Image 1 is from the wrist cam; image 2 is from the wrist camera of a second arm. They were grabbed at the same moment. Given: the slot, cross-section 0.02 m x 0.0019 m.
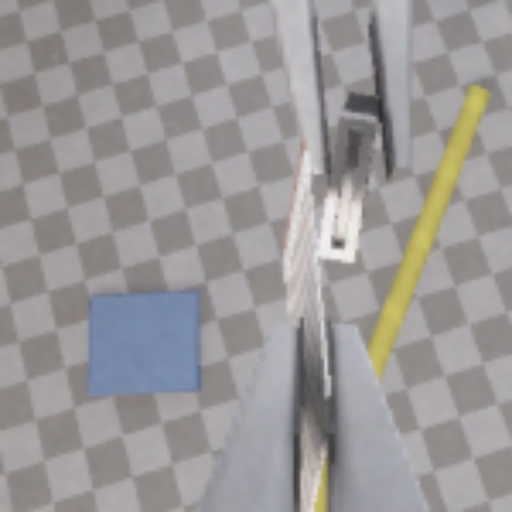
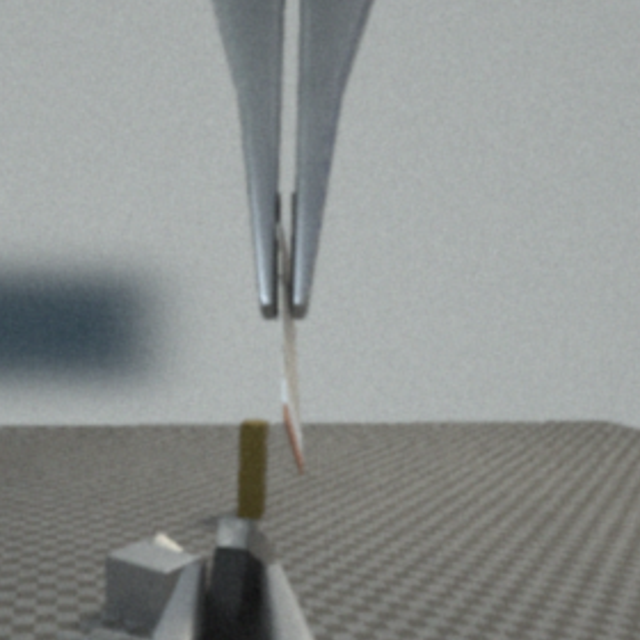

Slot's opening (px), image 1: (346, 189)
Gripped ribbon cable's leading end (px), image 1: (295, 192)
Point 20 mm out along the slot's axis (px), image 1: (336, 223)
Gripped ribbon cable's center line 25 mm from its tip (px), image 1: (301, 291)
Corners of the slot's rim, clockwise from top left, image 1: (350, 130), (361, 132), (343, 248), (331, 246)
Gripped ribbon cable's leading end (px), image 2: (293, 449)
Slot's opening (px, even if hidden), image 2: (249, 533)
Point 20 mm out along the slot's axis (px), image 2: (262, 434)
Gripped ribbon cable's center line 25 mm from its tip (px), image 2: (289, 351)
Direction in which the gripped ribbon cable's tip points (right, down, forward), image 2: [-0.02, 0.78, -0.62]
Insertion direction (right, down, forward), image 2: [-0.15, 0.92, -0.35]
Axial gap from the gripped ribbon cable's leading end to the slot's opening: 16.5 mm
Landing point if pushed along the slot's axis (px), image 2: (283, 534)
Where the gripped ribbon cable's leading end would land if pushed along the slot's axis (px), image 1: (306, 167)

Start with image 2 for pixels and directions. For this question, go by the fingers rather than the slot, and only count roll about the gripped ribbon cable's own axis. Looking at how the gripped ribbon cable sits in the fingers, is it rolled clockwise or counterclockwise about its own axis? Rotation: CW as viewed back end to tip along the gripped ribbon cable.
Clockwise

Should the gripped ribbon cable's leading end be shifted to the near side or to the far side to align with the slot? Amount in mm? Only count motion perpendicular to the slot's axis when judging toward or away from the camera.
4.1 mm to the far side

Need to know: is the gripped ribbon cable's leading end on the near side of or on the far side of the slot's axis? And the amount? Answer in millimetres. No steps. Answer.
4.1 mm to the near side

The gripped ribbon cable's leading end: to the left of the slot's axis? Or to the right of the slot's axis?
Right

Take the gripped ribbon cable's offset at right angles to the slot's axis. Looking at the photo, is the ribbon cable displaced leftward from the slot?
No

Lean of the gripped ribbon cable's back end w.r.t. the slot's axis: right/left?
Left

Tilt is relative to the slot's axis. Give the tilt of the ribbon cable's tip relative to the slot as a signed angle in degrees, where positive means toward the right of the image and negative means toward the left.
+7°

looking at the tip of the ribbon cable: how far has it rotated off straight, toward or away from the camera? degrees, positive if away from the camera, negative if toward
-17°

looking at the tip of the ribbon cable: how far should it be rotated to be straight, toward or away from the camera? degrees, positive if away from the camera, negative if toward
+17°

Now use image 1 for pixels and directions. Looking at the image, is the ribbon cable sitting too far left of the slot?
Yes

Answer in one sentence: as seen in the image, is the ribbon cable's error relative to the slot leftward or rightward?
Its error is leftward.
